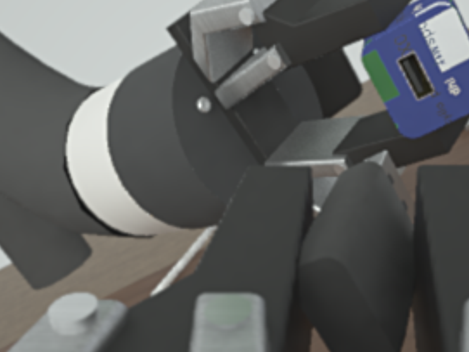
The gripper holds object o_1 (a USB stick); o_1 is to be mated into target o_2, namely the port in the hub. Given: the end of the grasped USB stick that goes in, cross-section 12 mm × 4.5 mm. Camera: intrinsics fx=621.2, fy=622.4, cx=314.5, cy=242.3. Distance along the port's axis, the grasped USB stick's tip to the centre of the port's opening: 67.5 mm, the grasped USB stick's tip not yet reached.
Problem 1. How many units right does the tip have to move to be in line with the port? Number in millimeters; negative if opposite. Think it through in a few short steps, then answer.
Tip at [390, 184], port at [416, 76]
Gap along the axis ≈ 67.5 mm
Pushed straight in, it lands at [395, 63]
Its miss has a component of 20.7 px left
Scale that way ≈ 3.77 px/mm
Offset = 20.7 / 3.77 = 5.5 mm
Answer: 5.5
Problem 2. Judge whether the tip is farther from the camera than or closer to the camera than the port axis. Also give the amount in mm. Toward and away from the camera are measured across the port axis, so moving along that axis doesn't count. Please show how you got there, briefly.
Tip at [390, 184], port at [416, 76]
Gap along the axis ≈ 67.5 mm
Pushed straight in, it lands at [395, 63]
Its miss has a component of 13.8 px closer to the camera
Scale that way ≈ 3.68 px/mm
Offset = 13.8 / 3.68 = 3.8 mm
Answer: Closer, 3.8 mm
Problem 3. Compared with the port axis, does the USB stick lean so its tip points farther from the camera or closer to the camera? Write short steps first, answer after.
Tip at [390, 184]
30 mm back along its center line: [361, 269]
If it were straight, that would be at [386, 288]
The difference has a component of 16.7 px closer to the camera
At about 5.85 px/mm, that's 16.7 / 5.85 = 2.9 mm
Its rear end leans asin(2.9 / 30) = 6° that way, so its tip points farther from the camera
Answer: Farther
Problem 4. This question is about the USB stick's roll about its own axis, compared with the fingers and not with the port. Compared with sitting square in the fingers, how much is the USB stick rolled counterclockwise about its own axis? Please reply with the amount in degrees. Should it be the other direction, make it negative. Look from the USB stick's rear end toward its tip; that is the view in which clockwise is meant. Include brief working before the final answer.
Across its tip, its midline runs from [379, 188] to [402, 179]
Square in the fingers, that would run from [378, 183] to [403, 184]
So it's rolled about 28° counterclockwise
Answer: 28
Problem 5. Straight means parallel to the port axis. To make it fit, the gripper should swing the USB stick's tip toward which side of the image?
Left
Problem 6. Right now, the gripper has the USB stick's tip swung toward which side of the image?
Right
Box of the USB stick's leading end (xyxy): [363, 149, 416, 216]
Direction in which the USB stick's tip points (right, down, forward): [0.24, -0.47, 0.85]
